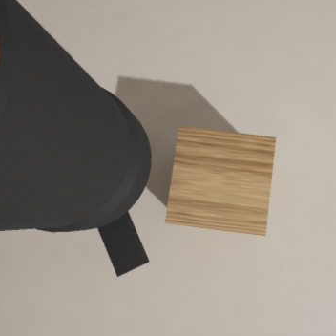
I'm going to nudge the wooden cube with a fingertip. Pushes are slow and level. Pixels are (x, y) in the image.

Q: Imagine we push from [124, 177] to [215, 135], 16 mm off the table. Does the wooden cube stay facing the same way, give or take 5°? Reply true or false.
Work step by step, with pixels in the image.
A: In the image, it goes mostly right.
The center of mass is at [222, 184].
The push's line passes above the center of mass.
Pushing right, above the center of mass, turns it clockwise.
Answer: false
